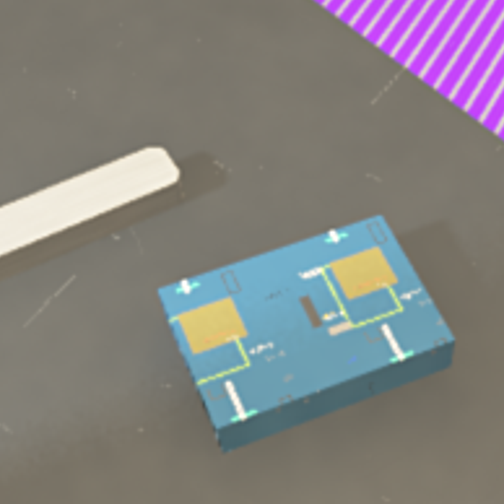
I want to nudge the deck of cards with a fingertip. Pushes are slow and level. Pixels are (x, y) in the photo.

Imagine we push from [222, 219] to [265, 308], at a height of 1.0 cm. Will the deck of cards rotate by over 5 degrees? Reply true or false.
true
